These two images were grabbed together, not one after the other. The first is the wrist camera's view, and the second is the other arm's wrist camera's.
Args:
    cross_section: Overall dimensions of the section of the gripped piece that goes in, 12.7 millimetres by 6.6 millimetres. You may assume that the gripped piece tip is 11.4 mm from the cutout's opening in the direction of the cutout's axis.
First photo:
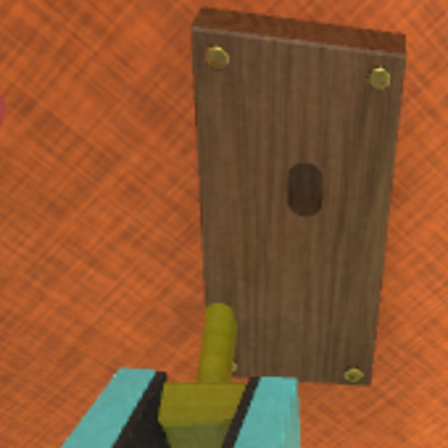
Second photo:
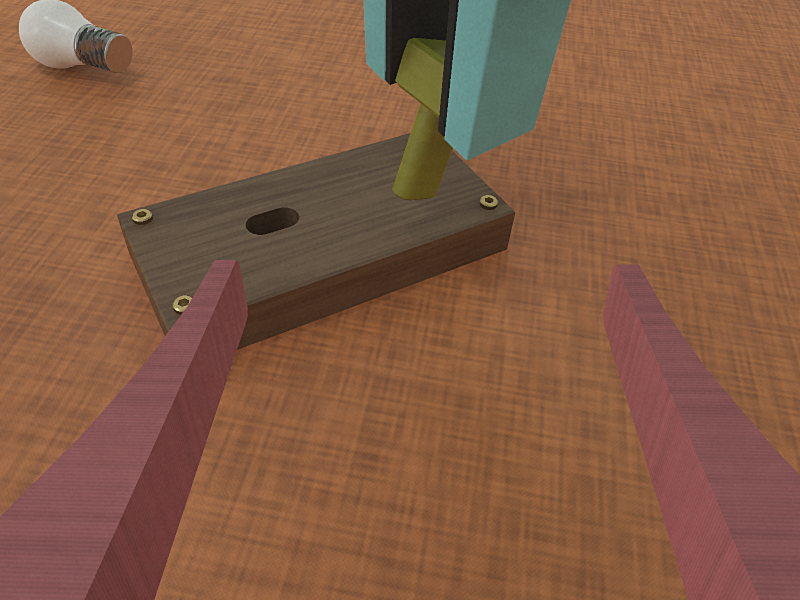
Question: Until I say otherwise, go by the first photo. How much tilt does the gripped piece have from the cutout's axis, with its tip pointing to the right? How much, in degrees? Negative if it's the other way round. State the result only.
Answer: -5
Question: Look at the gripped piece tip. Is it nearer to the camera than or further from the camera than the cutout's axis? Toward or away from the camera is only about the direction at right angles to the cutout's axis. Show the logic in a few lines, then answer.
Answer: The first photo: tip at (222, 316), cutout at (305, 190)
The second photo: tip at (413, 194), cutout at (272, 220)
Let g be the gap along the axis, d the offset away from the first photo's camera, and s the offset to the right in the first photo
s ≈ -13.1 mm
In the first photo it looks 34.6 mm out along the axis: 0.46 g + 0.88 d + 0.06 s = 34.6
In the second photo it looks 3.7 mm out along the axis: 0.76 g + 0.1 d + 0.64 s = 3.7
Solving: g = 11.4 mm, d = 34.3 mm
Final answer: further
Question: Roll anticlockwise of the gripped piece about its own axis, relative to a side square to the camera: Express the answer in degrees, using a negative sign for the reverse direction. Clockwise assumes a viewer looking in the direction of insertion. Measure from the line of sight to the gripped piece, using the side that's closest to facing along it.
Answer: +12
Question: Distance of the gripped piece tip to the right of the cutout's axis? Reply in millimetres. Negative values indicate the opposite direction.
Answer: -13.1
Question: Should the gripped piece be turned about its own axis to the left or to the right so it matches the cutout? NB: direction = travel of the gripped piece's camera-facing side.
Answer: right
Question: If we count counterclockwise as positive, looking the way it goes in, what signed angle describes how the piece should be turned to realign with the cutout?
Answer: -5°
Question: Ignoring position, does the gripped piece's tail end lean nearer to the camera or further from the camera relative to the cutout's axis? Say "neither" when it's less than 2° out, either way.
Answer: further
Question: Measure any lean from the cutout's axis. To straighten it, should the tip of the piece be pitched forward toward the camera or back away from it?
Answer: The tip should be pitched back away from the camera.
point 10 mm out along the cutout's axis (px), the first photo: (301, 210)
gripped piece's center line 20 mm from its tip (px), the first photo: (213, 383)
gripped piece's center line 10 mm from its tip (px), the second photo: (425, 159)
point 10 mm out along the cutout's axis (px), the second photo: (269, 190)
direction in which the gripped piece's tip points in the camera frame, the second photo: [-0.29, 0.77, 0.57]
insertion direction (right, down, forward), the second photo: [-0.05, 0.69, 0.73]
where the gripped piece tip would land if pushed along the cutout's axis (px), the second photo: (410, 228)
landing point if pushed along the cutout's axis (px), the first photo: (228, 291)
